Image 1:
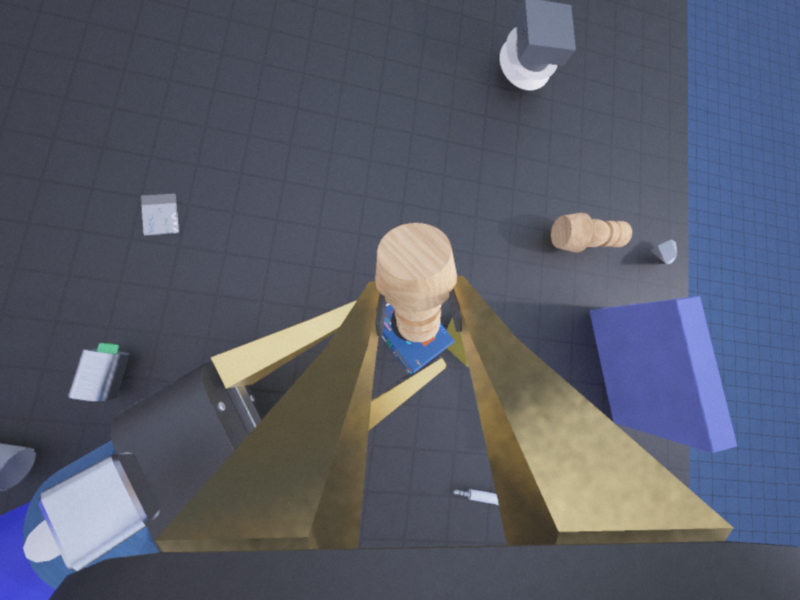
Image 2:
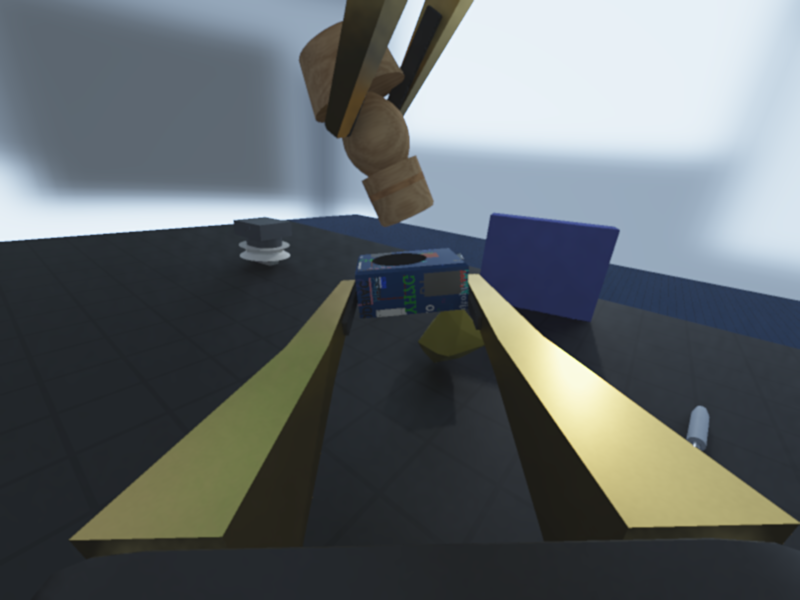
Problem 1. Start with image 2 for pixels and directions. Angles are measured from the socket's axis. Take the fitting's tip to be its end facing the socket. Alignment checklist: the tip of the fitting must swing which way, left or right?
left
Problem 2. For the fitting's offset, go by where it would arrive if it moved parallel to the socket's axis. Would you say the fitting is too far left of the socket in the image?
No
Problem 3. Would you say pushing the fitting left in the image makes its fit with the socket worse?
No
